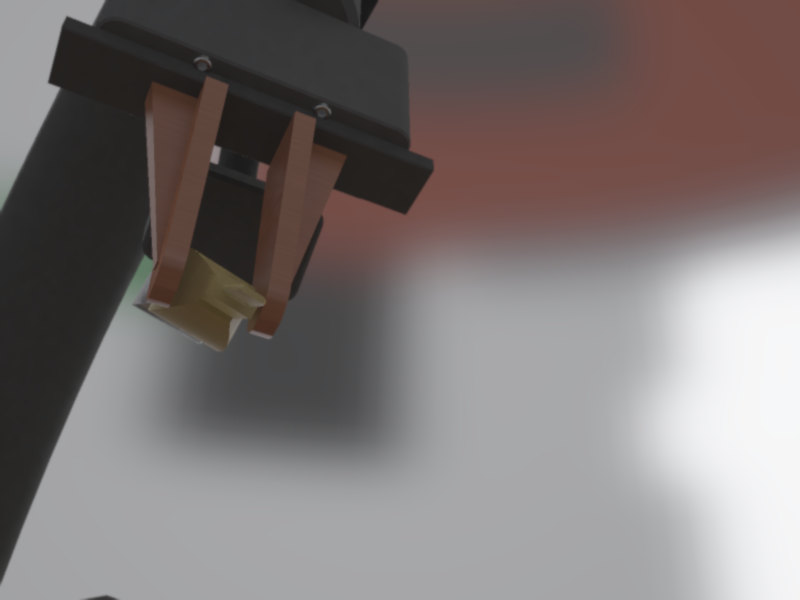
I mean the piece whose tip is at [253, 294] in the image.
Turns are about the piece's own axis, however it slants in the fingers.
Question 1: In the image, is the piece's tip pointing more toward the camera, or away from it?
toward

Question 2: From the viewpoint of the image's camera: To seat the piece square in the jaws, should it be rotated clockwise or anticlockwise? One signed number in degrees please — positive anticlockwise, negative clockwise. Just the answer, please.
12.6

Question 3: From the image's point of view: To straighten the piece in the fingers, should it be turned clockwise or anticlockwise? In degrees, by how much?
anticlockwise, 12.6 degrees
